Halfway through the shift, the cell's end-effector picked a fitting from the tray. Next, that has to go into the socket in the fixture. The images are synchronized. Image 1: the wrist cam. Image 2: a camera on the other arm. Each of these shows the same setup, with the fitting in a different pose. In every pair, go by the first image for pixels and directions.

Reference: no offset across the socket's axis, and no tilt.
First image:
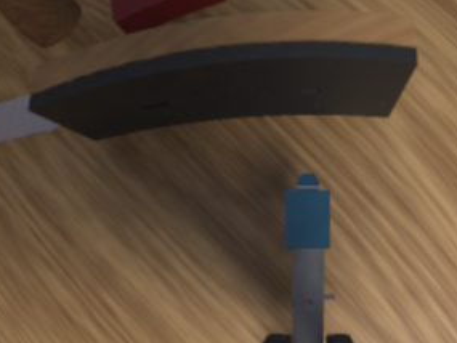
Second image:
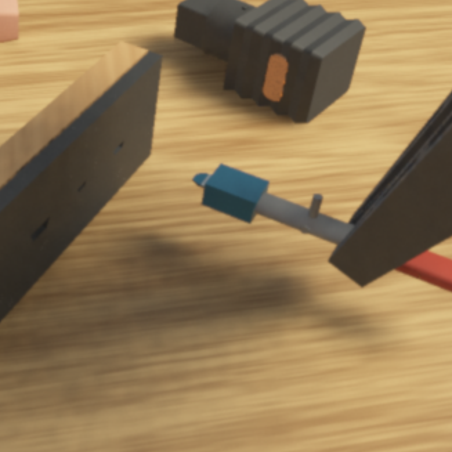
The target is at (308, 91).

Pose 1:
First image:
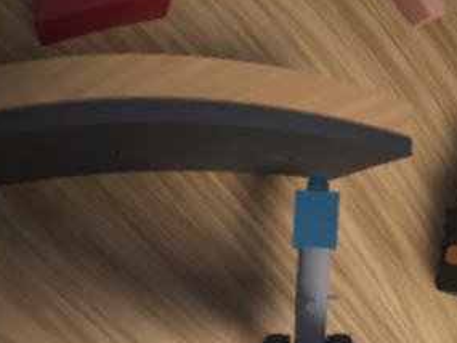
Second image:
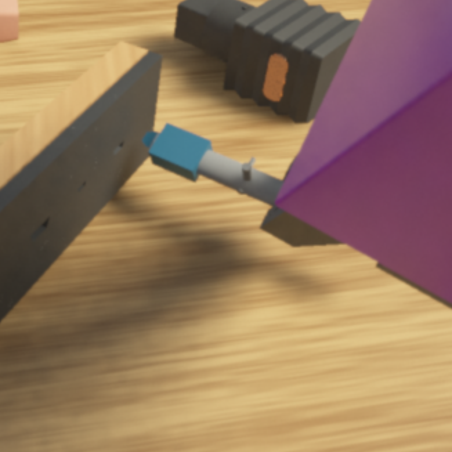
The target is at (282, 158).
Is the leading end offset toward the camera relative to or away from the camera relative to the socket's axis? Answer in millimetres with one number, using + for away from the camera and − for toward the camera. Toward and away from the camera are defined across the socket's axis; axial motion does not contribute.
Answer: +5
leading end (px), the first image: (318, 174)
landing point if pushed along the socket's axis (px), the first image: (318, 163)
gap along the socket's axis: 3 mm

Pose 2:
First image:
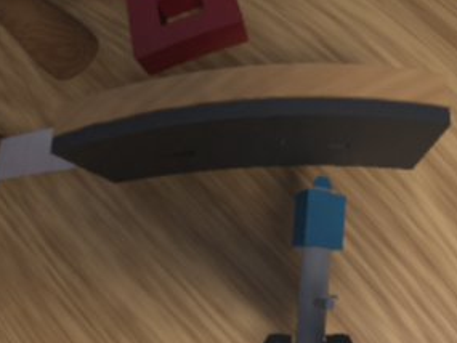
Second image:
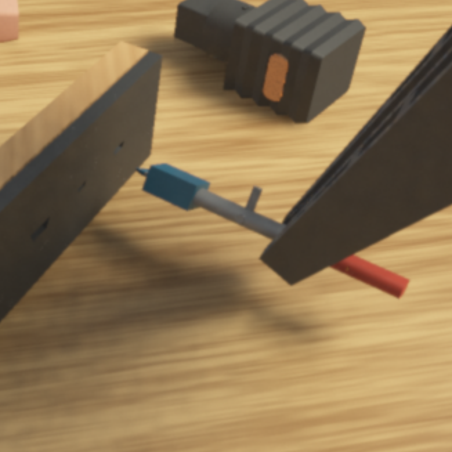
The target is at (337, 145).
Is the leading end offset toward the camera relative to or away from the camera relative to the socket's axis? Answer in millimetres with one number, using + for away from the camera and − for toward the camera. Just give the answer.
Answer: +1
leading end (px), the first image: (322, 176)
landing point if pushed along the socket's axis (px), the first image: (322, 147)
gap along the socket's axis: 8 mm

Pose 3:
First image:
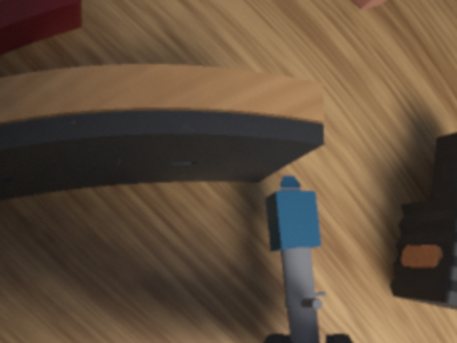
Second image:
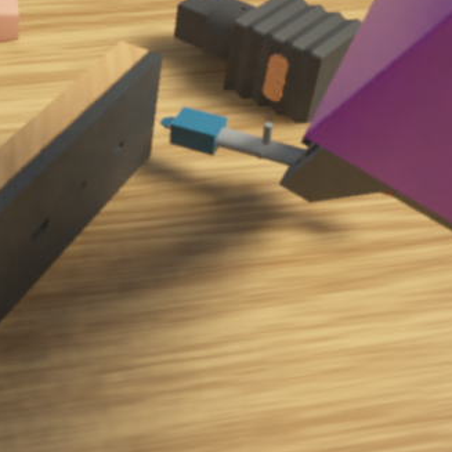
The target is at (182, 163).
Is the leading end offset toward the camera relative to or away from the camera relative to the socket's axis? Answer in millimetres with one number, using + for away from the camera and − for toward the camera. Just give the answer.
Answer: +14
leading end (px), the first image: (288, 176)
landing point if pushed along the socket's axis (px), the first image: (288, 174)
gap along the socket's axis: 0 mm

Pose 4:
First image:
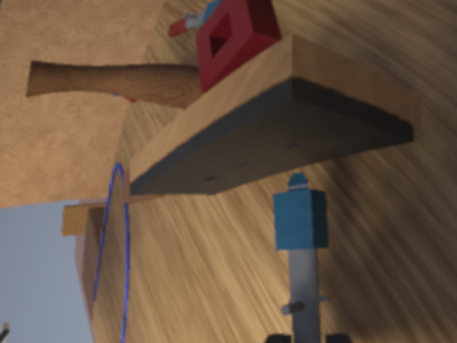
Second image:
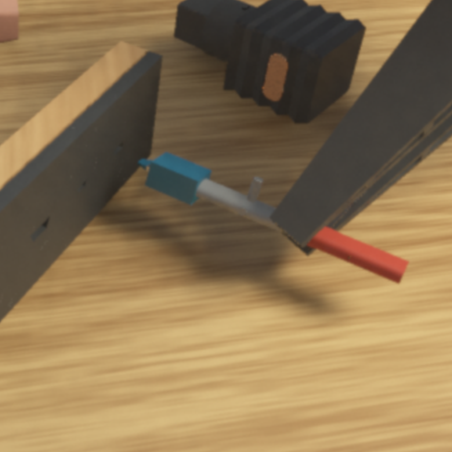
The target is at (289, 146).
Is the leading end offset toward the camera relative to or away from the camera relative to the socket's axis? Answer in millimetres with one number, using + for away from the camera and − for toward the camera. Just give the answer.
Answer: +1
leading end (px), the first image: (298, 172)
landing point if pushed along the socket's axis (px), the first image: (298, 147)
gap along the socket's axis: 6 mm

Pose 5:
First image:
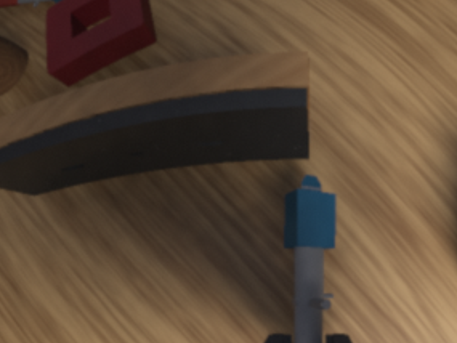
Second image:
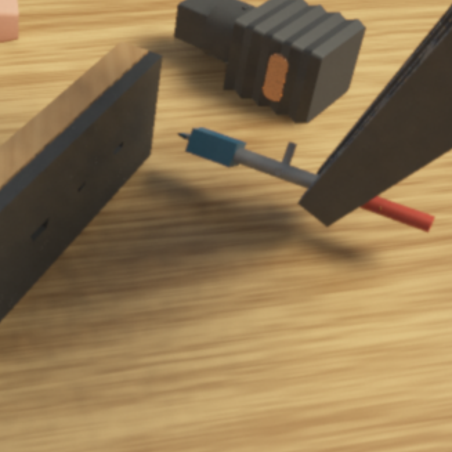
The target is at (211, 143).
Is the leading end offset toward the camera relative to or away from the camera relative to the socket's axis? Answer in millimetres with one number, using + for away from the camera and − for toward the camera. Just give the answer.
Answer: +3
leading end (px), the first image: (310, 175)
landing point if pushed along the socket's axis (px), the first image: (310, 146)
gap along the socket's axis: 8 mm
